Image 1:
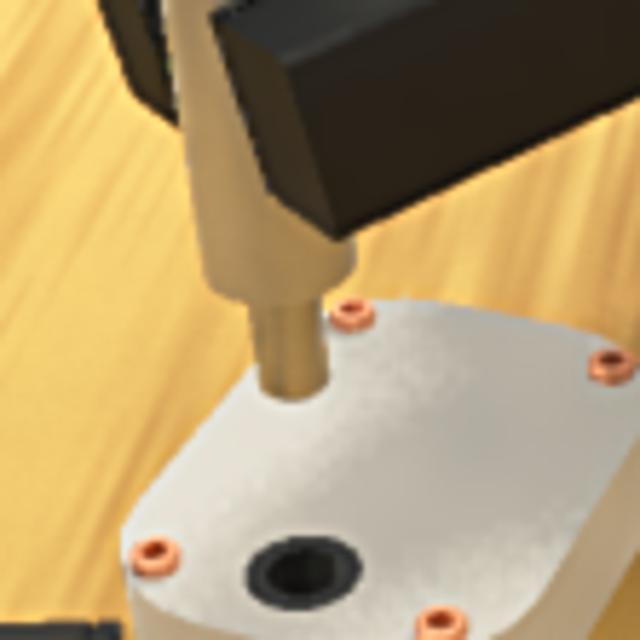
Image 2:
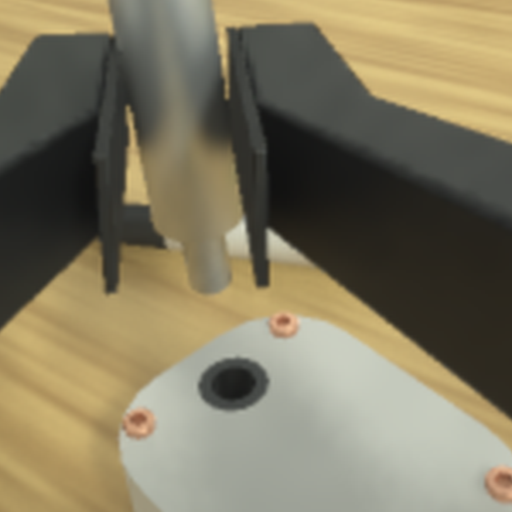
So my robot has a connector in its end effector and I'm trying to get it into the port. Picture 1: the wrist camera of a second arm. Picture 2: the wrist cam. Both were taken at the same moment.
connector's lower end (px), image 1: (295, 388)
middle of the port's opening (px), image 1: (303, 572)
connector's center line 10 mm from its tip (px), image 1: (281, 275)
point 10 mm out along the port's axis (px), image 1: (290, 473)
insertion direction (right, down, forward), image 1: [0.05, 0.75, 0.66]
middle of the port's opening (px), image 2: (233, 383)
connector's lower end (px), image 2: (211, 284)
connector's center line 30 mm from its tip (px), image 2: (174, 76)
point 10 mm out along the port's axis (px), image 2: (223, 326)
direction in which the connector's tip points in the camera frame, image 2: [0.16, 0.89, 0.43]
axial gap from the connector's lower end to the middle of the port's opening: 17.9 mm
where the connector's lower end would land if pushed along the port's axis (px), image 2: (230, 390)
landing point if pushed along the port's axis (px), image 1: (318, 571)
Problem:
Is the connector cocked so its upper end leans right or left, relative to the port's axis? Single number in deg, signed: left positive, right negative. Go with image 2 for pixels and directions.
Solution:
0
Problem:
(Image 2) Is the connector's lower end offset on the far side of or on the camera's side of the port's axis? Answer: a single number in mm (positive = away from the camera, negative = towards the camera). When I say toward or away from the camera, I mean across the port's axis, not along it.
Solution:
-1.0
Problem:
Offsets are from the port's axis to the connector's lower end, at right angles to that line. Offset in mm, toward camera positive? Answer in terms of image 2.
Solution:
1.0 mm
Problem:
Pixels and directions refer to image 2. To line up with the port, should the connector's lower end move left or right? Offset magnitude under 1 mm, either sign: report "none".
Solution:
none
